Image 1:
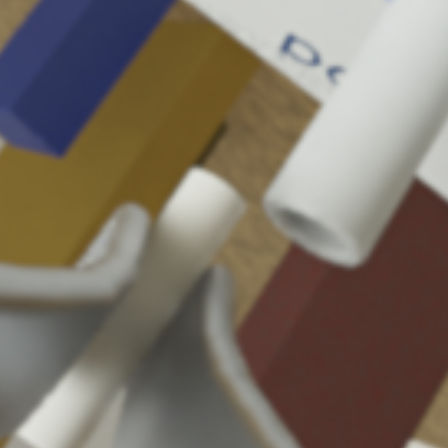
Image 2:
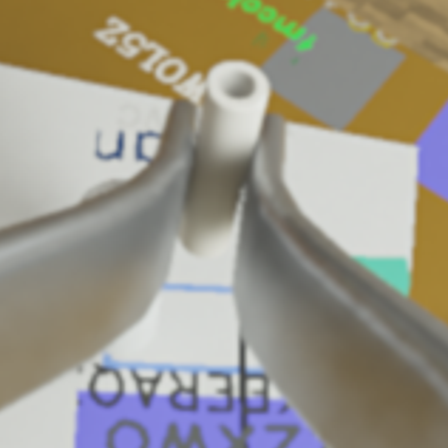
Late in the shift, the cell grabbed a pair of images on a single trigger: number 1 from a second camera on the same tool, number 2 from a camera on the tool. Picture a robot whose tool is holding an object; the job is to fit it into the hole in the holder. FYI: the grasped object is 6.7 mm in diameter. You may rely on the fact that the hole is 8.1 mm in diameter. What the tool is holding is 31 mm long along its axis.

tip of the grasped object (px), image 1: (218, 190)
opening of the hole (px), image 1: (311, 233)
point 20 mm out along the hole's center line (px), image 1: (211, 393)
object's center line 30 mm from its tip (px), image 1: (48, 437)
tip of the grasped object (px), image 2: (204, 236)
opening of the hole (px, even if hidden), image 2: (123, 214)
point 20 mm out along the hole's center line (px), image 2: (127, 125)
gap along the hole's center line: 2.9 mm
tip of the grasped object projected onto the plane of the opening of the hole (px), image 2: (202, 247)
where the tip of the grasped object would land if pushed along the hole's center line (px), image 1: (233, 167)
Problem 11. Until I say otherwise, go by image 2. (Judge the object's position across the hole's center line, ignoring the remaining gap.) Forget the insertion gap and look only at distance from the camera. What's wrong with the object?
Too close to the camera.
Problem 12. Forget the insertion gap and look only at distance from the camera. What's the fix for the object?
Move it away from the camera.
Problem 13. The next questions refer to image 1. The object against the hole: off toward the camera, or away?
toward the camera
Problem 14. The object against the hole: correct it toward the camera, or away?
away
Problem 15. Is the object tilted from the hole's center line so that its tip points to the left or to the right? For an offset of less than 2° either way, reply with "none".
none
